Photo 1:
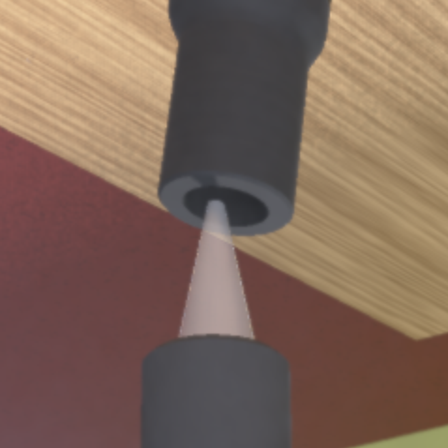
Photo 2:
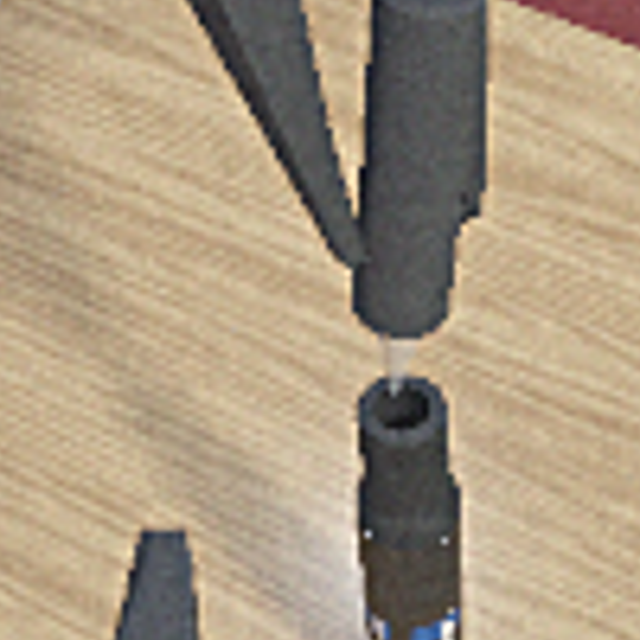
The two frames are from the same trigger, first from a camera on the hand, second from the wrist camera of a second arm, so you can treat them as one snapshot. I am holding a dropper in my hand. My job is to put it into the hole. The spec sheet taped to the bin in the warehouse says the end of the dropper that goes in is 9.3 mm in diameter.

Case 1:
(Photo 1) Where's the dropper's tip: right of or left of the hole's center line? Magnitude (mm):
left, 1.2 mm
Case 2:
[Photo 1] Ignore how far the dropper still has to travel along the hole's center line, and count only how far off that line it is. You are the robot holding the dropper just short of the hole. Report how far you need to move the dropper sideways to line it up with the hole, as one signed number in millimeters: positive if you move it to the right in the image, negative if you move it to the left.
+1.2 mm
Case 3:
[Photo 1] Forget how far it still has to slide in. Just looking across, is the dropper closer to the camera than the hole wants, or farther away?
closer
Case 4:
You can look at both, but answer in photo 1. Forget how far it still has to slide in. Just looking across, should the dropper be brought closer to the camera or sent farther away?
farther away
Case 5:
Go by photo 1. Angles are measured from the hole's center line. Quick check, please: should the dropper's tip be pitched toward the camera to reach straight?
Yes
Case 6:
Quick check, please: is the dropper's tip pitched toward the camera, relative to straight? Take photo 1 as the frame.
No
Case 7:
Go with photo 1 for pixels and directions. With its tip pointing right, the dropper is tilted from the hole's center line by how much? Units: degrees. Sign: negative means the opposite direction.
-6
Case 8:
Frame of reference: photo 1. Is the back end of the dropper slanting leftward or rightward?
It slants rightward.
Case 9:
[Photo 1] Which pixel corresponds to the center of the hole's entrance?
(226, 206)
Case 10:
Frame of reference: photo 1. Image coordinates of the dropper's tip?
(216, 204)
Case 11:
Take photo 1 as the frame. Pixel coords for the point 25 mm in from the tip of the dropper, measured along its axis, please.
(217, 400)
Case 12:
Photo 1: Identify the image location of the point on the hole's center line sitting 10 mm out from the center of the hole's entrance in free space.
(216, 281)
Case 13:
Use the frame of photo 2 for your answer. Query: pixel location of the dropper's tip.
(392, 390)
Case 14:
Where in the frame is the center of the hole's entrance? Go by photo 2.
(401, 407)
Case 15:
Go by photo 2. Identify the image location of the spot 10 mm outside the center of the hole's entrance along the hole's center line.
(399, 370)
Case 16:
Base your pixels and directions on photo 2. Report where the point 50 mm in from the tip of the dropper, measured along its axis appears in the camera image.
(413, 168)
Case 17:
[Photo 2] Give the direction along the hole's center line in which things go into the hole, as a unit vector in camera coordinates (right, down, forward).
[-0.01, 0.58, 0.81]
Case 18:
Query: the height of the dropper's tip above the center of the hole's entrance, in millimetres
1.4 mm
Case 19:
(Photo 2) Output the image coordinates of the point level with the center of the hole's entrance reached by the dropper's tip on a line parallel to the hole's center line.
(393, 395)
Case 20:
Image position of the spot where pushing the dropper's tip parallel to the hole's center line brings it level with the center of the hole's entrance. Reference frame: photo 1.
(217, 193)
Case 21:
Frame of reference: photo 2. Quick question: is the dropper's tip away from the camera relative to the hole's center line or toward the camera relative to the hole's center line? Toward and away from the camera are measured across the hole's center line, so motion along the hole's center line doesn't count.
away
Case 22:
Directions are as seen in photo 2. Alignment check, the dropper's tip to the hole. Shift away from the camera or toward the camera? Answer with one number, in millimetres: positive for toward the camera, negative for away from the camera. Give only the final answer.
2.9
